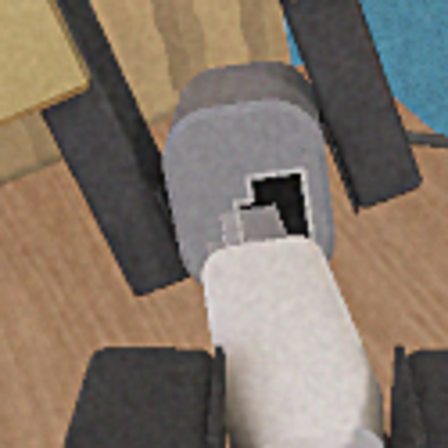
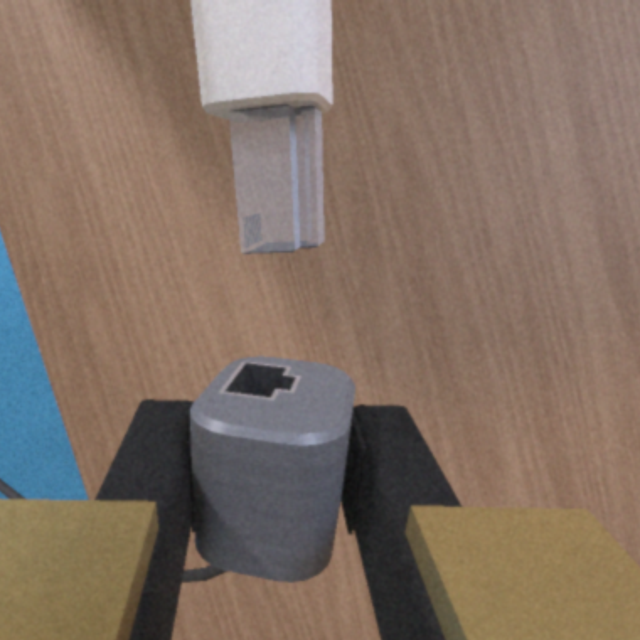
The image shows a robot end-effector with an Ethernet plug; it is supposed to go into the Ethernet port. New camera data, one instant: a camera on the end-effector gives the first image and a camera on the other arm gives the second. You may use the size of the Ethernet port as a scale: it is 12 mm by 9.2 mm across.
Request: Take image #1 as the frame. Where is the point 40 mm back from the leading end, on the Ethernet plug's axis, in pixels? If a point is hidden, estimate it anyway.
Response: (302, 428)
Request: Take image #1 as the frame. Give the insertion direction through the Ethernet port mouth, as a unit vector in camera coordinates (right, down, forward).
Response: [-0.03, -0.49, 0.87]
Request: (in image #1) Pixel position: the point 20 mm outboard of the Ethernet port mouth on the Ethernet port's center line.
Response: (283, 276)
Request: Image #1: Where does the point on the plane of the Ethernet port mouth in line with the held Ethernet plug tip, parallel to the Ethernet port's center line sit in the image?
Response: (255, 196)
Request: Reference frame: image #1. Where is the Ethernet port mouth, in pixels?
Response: (281, 217)
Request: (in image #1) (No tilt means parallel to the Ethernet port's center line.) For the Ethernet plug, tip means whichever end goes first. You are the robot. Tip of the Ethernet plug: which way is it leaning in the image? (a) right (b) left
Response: b
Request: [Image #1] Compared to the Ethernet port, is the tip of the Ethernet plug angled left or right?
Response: Left.
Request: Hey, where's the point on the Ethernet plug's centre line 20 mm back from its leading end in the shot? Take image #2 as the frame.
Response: (268, 60)
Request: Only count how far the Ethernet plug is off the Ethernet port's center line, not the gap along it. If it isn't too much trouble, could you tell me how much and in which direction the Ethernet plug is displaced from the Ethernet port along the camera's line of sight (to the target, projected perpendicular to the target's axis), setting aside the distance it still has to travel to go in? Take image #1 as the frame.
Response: 3 mm toward the camera
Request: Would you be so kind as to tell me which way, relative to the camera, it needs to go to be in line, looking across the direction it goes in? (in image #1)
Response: Away from the camera
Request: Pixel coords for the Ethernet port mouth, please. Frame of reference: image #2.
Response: (257, 379)
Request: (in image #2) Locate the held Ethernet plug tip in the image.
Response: (278, 247)
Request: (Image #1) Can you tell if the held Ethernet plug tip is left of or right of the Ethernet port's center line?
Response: left
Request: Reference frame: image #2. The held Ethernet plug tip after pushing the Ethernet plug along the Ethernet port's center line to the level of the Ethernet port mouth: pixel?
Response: (271, 390)
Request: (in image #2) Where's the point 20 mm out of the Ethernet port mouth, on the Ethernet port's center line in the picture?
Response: (261, 244)
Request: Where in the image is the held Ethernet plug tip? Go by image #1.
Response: (254, 254)
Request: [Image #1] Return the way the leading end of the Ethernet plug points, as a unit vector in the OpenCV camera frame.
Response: [-0.14, -0.48, 0.87]
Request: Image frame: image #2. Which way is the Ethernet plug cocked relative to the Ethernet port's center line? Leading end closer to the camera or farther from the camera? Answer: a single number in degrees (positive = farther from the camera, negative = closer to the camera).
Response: -2
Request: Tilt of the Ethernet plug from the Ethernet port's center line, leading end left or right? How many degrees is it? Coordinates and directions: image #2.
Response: right, 6 degrees
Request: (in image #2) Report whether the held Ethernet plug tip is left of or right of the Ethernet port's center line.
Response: right
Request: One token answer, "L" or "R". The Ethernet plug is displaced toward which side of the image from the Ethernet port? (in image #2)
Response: R
